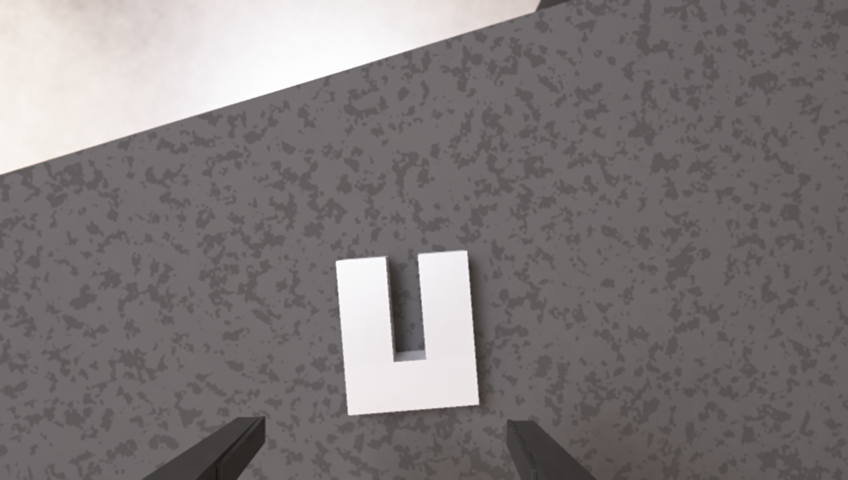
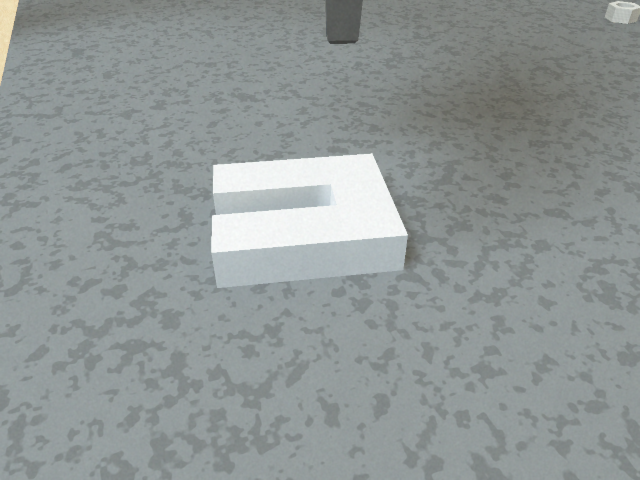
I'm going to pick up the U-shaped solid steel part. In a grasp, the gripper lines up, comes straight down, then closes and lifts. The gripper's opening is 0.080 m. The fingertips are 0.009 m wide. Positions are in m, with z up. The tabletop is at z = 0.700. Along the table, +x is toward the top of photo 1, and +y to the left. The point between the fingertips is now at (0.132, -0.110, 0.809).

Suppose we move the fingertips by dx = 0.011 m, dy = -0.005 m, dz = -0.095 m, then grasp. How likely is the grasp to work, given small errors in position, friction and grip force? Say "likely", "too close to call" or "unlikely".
likely

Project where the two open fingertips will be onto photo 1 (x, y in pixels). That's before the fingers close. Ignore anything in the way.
(336, 331) and (480, 334)

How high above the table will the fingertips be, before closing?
0.014 m

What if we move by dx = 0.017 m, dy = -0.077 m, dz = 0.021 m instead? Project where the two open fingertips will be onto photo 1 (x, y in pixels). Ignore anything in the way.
(511, 400) and (792, 404)

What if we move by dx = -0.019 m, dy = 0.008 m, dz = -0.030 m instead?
(272, 442) and (471, 444)

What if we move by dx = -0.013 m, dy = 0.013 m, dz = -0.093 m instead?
(303, 376) and (448, 378)

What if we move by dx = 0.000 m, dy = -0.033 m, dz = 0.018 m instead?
(357, 455) and (631, 459)

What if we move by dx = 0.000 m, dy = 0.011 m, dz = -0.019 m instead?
(254, 406) and (467, 409)

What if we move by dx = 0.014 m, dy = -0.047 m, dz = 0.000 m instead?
(406, 386) and (645, 389)
